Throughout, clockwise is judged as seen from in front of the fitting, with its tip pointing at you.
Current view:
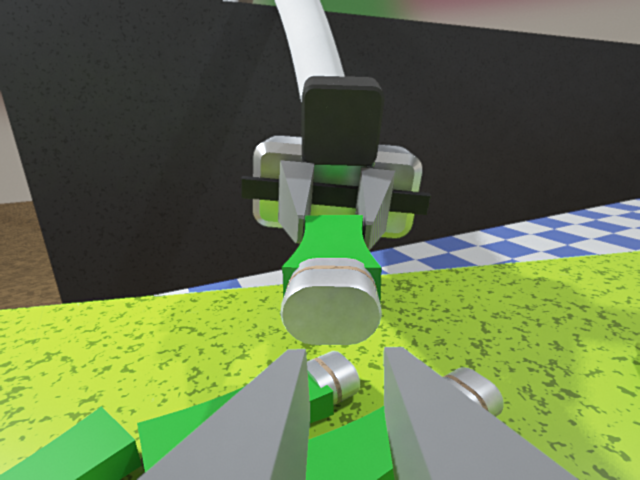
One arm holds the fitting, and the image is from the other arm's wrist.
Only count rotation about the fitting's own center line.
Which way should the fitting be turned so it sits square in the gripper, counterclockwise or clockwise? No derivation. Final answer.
clockwise
